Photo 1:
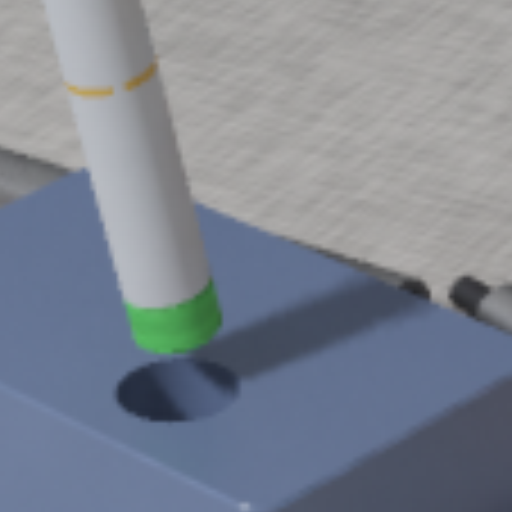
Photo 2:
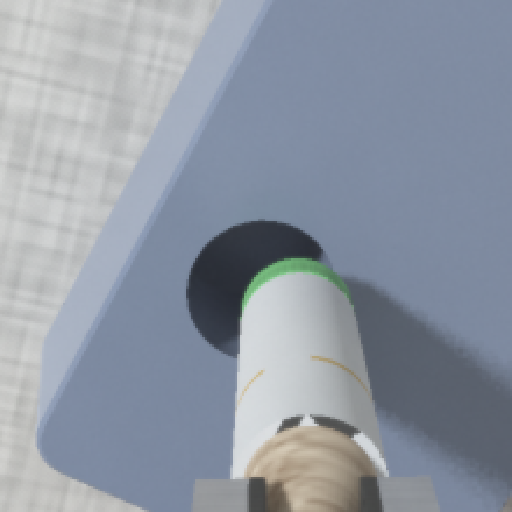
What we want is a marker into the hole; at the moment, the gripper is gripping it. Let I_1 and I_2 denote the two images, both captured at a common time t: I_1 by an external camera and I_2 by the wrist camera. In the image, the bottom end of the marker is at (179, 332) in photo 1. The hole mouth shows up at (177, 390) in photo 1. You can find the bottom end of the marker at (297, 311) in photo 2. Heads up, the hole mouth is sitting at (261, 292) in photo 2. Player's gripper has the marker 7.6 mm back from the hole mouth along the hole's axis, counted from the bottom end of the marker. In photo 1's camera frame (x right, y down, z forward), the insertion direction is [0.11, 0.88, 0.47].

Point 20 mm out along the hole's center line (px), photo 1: (169, 269)
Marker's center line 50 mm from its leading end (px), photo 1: (101, 37)
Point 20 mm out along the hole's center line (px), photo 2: (277, 356)
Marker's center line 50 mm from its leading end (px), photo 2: (306, 442)
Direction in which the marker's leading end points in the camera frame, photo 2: [0.00, -0.33, 0.94]
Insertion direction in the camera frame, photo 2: [-0.09, -0.45, 0.89]
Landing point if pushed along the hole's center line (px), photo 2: (290, 288)
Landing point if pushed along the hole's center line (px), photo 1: (182, 377)
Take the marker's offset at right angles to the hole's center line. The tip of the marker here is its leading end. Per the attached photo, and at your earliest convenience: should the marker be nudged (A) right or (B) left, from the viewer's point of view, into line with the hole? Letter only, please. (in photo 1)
B
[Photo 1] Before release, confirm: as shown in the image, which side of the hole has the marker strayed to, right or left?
Right
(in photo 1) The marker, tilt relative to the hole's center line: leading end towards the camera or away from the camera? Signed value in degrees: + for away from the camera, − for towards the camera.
3
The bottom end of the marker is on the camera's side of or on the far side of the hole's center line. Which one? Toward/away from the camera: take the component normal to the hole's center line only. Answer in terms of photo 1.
Far side
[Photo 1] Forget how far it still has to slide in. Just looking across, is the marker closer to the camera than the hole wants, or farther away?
farther away
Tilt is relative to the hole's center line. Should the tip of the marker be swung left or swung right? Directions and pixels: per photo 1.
It should be swung left.
